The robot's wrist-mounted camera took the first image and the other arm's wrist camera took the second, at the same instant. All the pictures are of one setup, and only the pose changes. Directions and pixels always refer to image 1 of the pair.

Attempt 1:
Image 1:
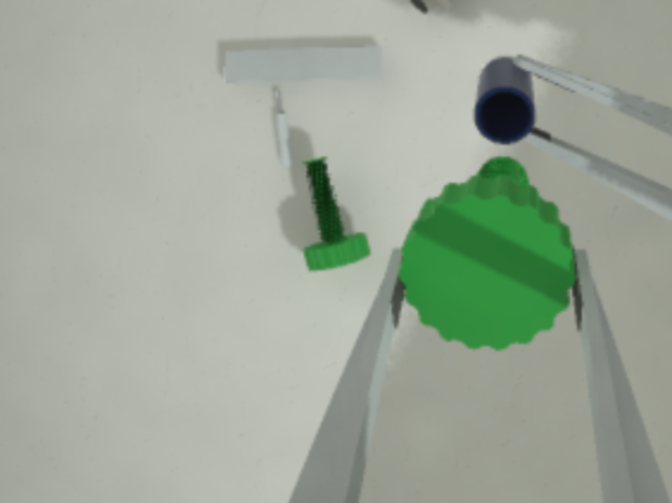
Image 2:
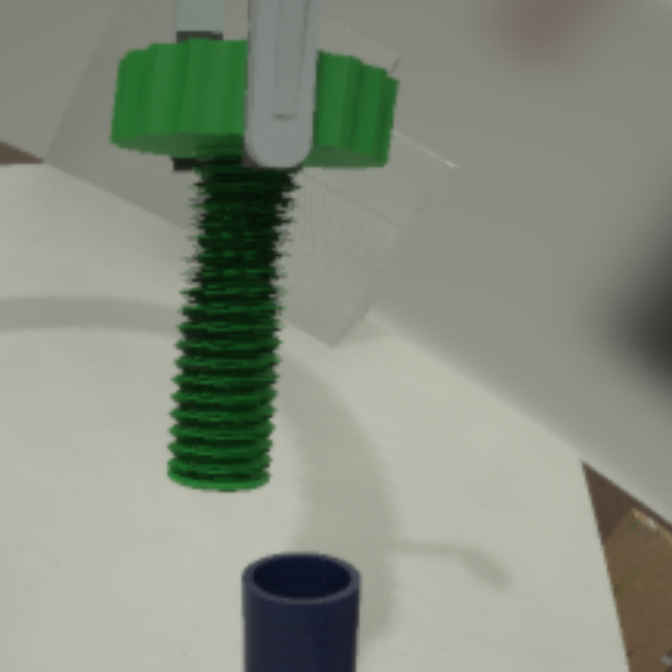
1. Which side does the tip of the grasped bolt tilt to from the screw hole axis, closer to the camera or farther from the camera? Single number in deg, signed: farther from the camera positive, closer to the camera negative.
5
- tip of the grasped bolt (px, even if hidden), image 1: (502, 180)
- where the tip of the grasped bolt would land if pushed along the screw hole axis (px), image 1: (503, 155)

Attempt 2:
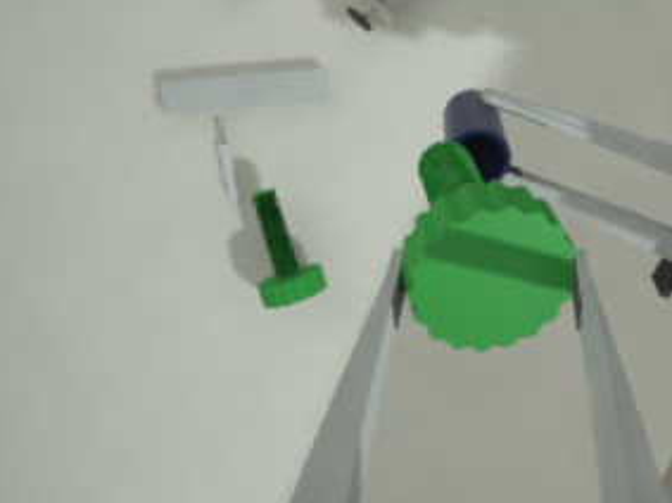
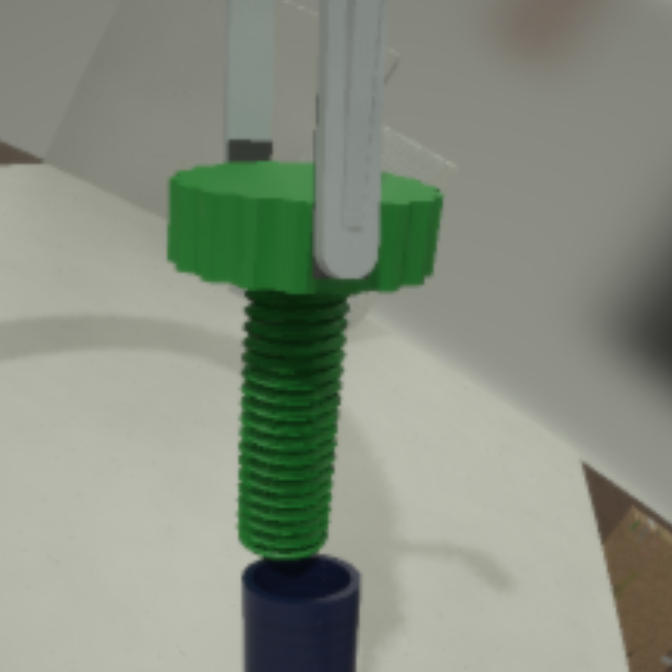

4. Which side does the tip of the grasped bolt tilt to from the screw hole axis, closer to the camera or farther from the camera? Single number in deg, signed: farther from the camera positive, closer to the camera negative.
-2
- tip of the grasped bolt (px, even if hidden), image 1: (443, 164)
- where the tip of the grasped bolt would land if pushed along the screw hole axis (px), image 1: (443, 160)
